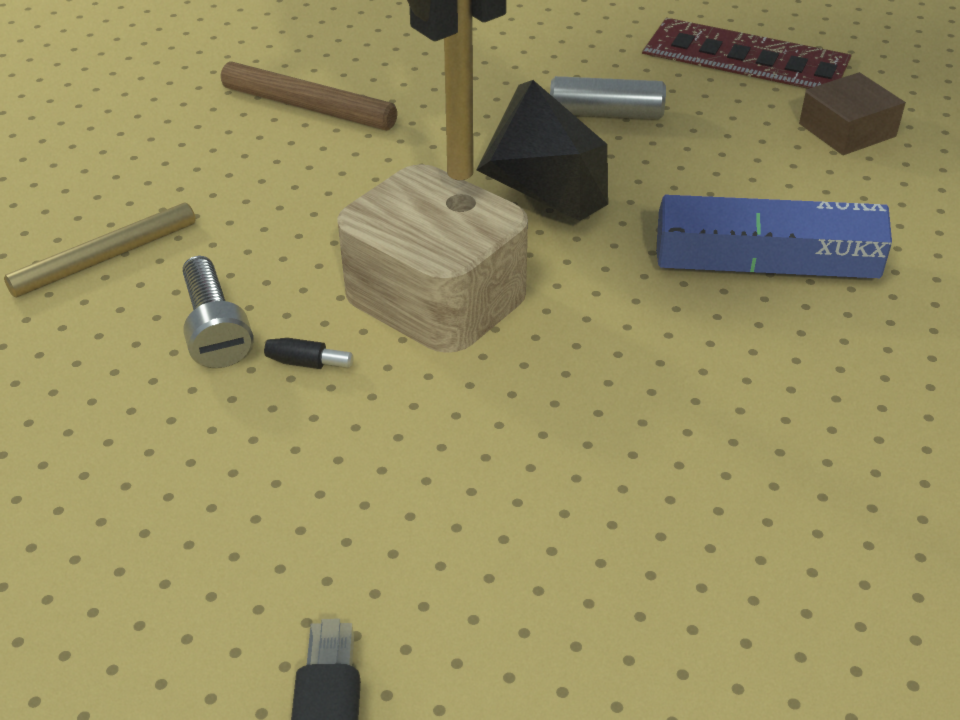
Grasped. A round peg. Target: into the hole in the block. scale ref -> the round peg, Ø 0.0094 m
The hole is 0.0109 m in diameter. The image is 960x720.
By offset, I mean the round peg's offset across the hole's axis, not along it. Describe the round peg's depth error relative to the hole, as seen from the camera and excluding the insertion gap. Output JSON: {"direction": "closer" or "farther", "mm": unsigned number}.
{"direction": "farther", "mm": 1}

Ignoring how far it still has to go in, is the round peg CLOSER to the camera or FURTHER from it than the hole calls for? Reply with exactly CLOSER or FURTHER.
FURTHER

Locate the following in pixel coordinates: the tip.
[460, 174]

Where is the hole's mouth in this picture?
[460, 202]

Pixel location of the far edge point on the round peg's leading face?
[460, 168]

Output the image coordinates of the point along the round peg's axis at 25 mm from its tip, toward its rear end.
[459, 113]

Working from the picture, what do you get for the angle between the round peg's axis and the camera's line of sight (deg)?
56

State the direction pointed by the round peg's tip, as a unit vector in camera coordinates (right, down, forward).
[0.00, 0.72, 0.69]

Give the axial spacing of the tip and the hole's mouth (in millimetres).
12

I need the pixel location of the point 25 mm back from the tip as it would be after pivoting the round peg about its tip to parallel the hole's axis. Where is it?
[458, 113]

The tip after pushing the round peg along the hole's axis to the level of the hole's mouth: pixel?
[460, 201]
